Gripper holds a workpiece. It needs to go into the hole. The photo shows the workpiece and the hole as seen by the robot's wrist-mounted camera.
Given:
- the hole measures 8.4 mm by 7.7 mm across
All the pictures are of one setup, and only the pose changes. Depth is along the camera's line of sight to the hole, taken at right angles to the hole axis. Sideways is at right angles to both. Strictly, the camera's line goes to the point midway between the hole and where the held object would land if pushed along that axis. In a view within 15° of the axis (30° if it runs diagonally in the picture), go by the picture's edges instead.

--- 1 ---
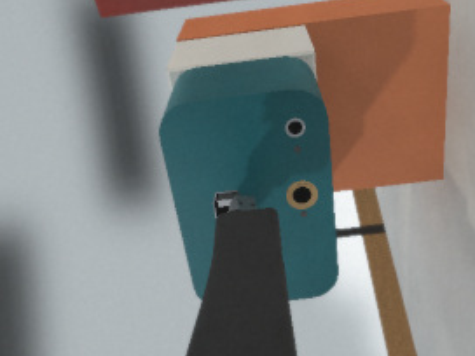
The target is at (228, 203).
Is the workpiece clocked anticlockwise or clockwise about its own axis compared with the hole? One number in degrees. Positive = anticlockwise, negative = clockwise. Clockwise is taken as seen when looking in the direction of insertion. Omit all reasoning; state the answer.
-20
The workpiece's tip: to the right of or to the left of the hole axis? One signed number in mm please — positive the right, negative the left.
4
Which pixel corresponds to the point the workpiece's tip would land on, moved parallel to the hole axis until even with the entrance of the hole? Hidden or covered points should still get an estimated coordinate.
(242, 203)

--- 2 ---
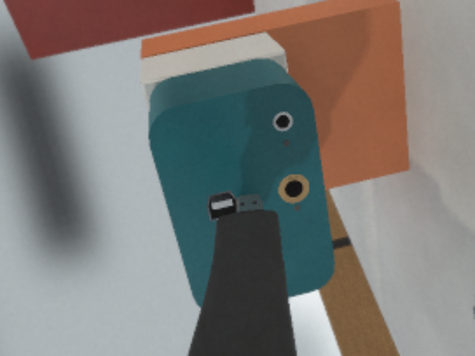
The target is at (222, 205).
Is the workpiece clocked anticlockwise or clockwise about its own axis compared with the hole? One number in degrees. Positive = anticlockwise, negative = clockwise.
-3
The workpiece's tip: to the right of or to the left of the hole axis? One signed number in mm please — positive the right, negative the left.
8
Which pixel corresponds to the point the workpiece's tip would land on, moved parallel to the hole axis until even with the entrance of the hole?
(248, 201)

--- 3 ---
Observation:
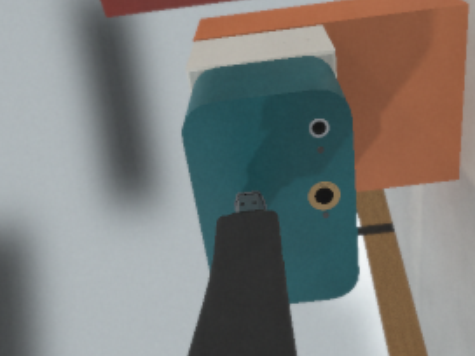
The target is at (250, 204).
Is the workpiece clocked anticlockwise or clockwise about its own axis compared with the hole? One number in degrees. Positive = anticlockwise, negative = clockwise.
0
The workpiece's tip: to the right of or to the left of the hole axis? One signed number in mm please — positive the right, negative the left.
0
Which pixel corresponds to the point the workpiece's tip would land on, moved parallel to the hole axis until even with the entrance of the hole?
(250, 204)

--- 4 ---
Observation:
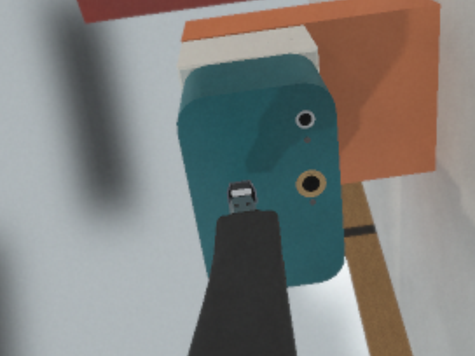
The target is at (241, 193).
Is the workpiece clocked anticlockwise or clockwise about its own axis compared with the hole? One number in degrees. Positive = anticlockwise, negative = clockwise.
-1
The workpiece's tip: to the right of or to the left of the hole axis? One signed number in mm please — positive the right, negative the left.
0
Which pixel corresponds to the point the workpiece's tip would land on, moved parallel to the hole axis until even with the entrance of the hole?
(241, 189)

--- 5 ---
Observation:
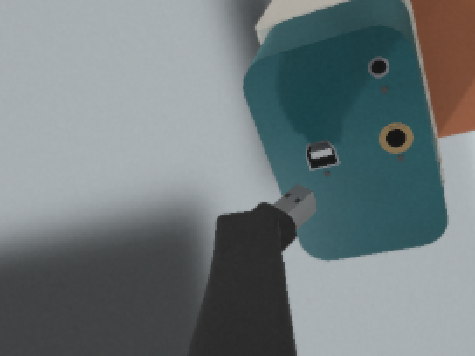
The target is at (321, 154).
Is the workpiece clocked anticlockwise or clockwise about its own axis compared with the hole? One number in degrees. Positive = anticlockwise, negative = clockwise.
-20
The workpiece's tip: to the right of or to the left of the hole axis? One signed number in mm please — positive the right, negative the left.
-2
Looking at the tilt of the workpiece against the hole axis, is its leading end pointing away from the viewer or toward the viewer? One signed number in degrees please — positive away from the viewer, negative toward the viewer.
-18
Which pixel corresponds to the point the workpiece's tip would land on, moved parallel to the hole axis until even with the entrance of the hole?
(311, 170)

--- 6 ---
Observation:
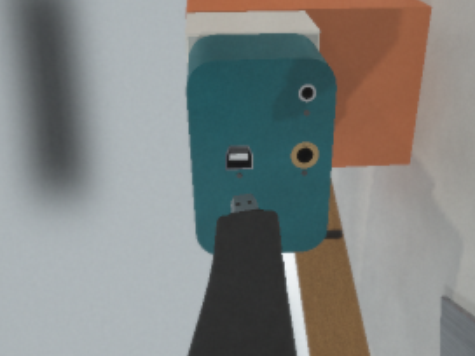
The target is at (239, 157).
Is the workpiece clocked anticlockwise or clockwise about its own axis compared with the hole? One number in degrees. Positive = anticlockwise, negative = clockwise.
7
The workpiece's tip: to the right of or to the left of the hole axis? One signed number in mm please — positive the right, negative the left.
0
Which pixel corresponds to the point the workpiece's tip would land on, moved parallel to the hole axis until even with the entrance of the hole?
(239, 167)

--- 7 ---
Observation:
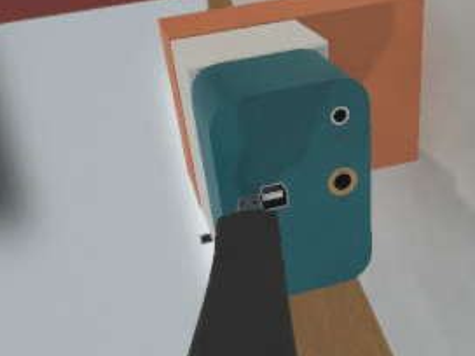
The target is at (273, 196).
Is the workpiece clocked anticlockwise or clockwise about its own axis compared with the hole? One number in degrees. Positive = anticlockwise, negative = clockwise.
1
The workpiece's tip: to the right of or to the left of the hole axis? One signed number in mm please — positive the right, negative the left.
-7
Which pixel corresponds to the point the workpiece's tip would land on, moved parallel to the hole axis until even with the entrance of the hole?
(249, 203)
